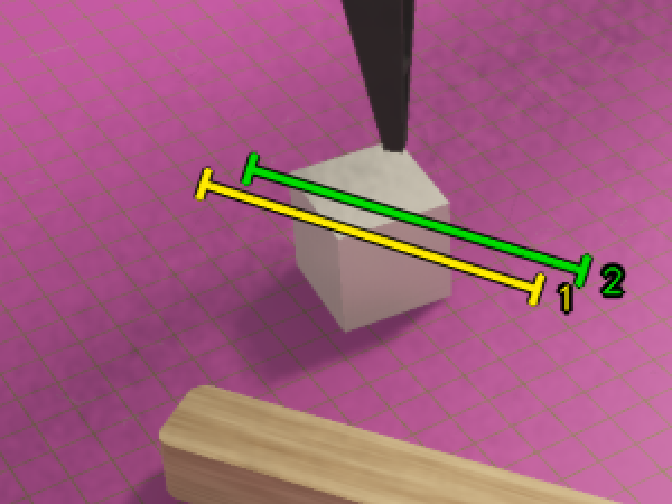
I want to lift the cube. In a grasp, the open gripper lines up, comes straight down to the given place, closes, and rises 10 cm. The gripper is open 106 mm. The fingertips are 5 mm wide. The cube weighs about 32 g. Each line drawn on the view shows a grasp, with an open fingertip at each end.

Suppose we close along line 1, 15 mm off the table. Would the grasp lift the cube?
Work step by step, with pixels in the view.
Open fingertips: (203, 184) and (536, 289)
Way in: clear.
The fingers overlap it by 18 mm from their tips.
Width at the pads: 42 mm
Once gripped, the pads press on it about 25° from head-on.
Weight: about 32 g
Center of mass: (370, 234), 1 mm horizontally from the middle of where it's gripped
The pads can hold that.
Answer: Yes
